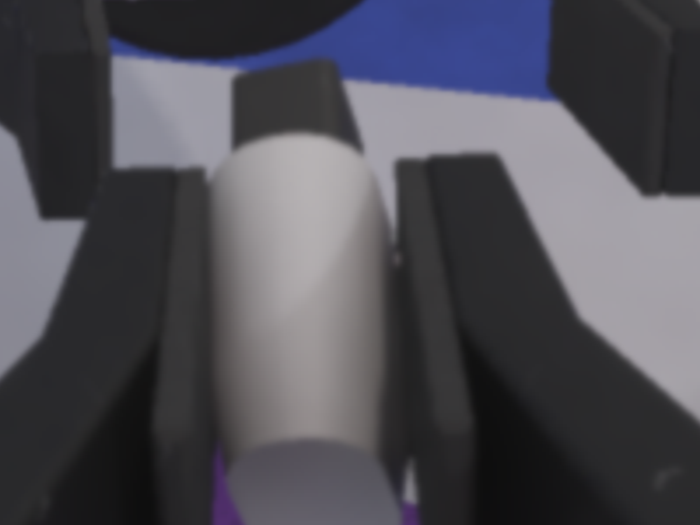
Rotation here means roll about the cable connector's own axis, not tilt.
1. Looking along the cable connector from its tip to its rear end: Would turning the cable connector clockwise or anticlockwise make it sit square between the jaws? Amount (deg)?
Anticlockwise, 11.6°
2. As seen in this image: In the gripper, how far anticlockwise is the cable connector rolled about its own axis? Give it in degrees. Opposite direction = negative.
+11.6
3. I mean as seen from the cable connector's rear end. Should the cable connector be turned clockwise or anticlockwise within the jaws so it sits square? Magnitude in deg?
Clockwise, 11.6°
